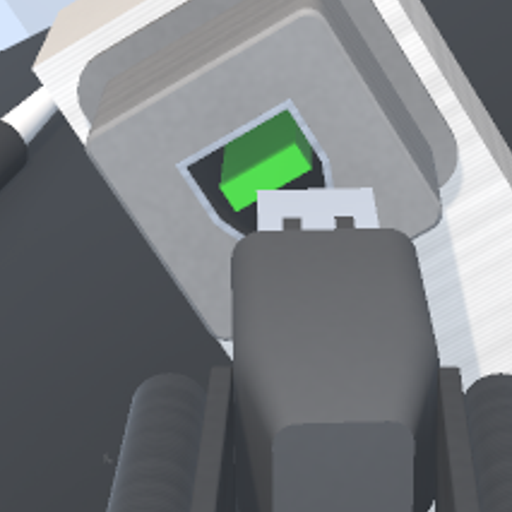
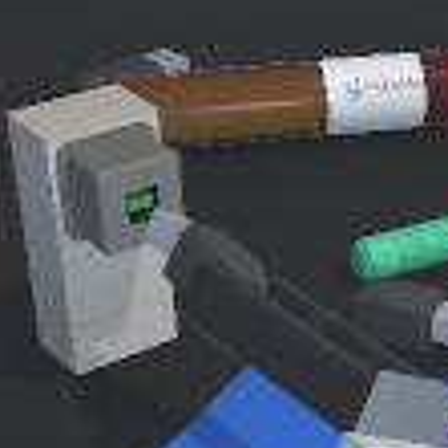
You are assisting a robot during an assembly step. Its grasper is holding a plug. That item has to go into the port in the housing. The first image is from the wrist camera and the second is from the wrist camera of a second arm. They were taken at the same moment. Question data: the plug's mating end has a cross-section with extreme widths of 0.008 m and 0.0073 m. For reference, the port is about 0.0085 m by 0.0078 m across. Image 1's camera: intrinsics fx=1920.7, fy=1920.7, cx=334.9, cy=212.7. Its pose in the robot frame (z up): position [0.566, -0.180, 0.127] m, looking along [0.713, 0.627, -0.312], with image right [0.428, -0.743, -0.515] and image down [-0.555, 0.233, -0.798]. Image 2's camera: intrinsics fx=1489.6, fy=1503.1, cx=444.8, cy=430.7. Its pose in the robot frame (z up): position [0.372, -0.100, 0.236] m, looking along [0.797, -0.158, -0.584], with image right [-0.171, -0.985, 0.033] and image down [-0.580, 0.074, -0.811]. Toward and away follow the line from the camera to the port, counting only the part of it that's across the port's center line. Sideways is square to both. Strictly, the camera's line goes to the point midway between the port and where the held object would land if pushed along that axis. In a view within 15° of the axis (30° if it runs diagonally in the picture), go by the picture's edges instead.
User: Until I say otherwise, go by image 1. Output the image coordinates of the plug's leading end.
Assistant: (314, 234)

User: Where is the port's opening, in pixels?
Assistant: (265, 182)

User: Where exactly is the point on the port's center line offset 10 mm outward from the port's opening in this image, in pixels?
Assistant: (262, 233)

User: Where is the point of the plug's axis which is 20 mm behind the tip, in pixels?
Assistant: (330, 379)

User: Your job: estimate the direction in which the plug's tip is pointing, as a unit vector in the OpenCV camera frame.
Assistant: [-0.06, -0.43, 0.90]

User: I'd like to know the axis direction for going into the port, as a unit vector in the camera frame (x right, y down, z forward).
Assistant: [-0.01, -0.36, 0.93]

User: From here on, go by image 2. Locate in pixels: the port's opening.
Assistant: (142, 205)

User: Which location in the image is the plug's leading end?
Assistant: (161, 226)

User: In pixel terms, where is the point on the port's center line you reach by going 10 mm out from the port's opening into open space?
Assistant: (168, 222)

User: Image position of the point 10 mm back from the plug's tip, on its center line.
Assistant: (187, 248)

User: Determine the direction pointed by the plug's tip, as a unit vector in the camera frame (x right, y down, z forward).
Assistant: [-0.65, -0.53, 0.55]

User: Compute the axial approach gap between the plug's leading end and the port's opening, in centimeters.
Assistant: 0.42

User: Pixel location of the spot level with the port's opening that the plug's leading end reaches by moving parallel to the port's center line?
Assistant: (151, 219)

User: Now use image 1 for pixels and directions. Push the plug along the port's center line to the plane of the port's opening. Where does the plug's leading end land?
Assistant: (314, 213)

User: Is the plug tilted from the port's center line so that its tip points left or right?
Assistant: left

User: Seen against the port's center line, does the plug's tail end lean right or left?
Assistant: right

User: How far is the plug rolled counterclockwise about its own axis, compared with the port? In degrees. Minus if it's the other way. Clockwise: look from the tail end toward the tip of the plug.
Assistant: -31

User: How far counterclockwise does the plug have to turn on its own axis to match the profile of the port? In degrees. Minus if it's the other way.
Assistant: 31

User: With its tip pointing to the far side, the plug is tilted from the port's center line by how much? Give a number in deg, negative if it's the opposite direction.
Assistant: -4

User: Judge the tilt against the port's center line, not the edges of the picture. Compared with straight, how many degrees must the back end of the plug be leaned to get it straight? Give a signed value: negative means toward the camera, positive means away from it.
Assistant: -4°
